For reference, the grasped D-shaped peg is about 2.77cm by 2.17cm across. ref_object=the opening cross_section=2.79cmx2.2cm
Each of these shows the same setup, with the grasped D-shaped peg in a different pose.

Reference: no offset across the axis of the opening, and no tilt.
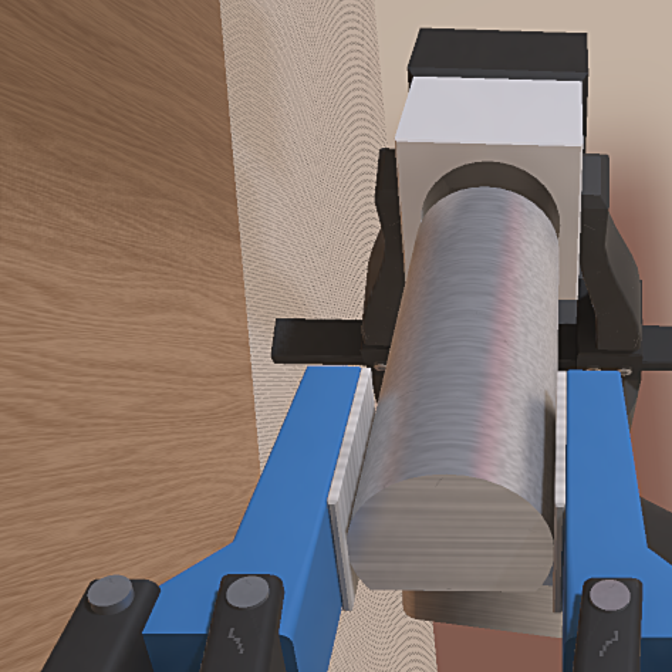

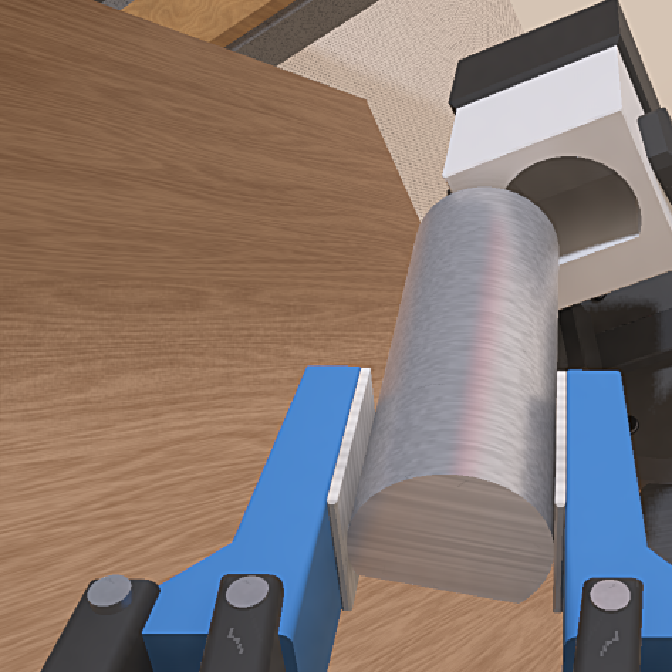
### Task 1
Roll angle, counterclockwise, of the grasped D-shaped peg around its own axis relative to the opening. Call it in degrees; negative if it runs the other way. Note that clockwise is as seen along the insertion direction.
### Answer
-38
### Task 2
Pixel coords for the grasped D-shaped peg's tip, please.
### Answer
(487, 250)
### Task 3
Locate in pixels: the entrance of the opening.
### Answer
(568, 222)
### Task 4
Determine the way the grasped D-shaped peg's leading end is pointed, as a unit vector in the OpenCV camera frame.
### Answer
[-0.02, -0.57, 0.82]

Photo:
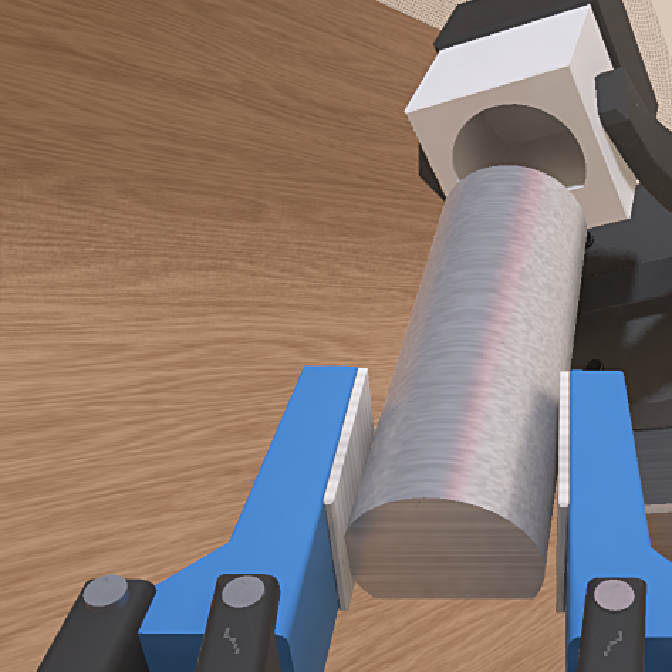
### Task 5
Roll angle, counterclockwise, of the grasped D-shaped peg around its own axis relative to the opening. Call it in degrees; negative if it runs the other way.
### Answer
-15
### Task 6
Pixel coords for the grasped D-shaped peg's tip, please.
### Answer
(514, 227)
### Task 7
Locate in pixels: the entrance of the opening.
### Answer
(518, 166)
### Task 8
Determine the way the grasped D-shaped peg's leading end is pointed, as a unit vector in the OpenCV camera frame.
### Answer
[0.06, -0.66, 0.75]

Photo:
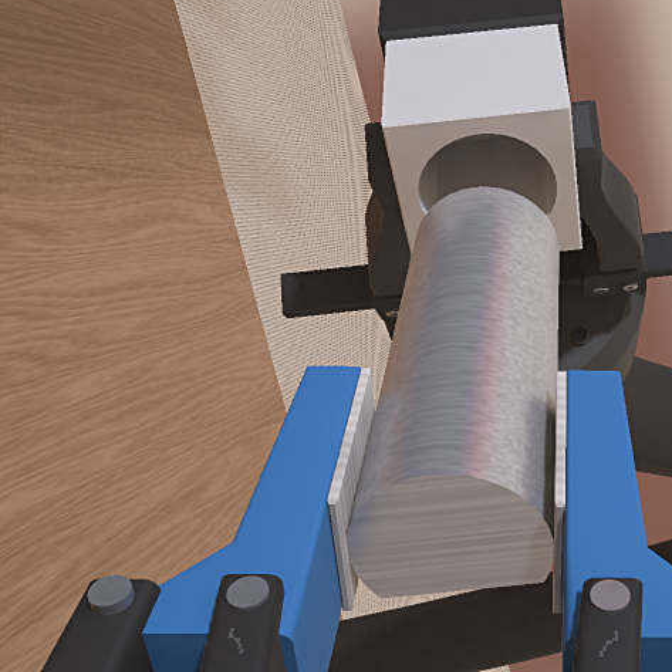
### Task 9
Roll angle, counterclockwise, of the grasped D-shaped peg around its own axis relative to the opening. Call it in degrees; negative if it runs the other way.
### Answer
3
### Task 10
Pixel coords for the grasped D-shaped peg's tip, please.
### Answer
(487, 250)
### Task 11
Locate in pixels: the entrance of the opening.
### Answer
(488, 191)
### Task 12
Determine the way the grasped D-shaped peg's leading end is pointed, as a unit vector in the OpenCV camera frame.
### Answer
[-0.02, -0.57, 0.82]

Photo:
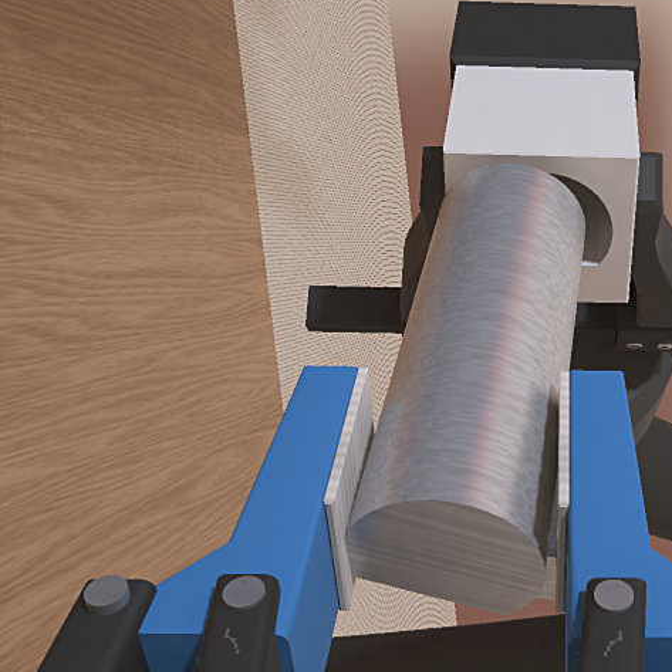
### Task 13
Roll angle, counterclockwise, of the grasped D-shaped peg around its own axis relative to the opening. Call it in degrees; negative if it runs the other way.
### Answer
-18
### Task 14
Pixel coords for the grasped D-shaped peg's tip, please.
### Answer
(512, 224)
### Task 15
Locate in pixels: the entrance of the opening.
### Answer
(541, 232)
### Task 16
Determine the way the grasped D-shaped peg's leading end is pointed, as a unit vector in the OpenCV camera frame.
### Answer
[0.06, -0.66, 0.74]

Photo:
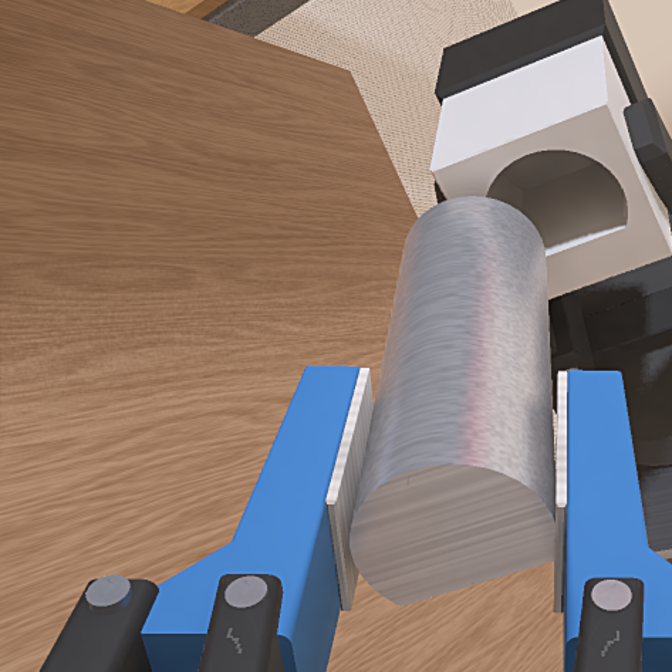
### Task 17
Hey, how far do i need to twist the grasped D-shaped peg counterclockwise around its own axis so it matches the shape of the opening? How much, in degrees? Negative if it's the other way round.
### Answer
3
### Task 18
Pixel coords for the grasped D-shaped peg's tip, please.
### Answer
(474, 260)
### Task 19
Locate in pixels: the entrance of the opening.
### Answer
(556, 214)
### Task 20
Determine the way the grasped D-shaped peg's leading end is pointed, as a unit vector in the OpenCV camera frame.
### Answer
[-0.06, -0.54, 0.84]

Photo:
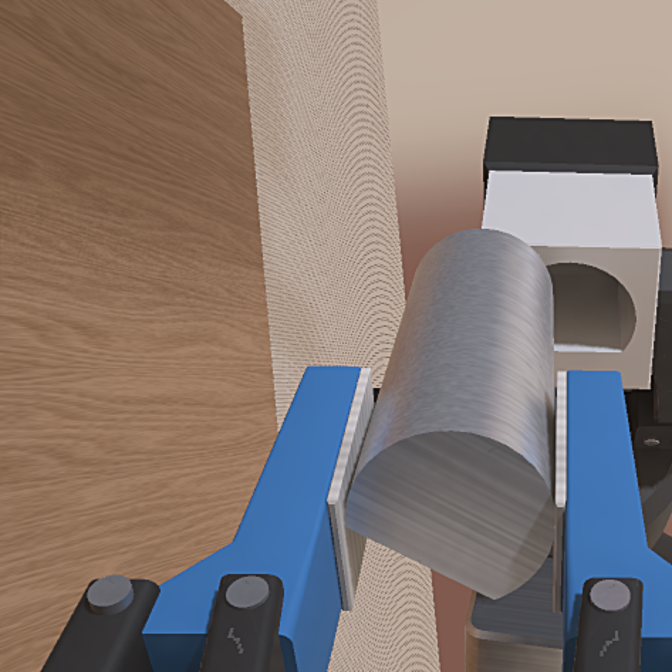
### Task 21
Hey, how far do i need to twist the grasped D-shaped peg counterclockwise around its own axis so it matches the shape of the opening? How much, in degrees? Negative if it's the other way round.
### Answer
32
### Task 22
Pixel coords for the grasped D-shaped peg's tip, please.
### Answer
(482, 294)
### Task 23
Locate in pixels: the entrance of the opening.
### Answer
(569, 320)
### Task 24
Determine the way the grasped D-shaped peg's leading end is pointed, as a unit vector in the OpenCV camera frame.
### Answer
[-0.05, -0.41, 0.91]
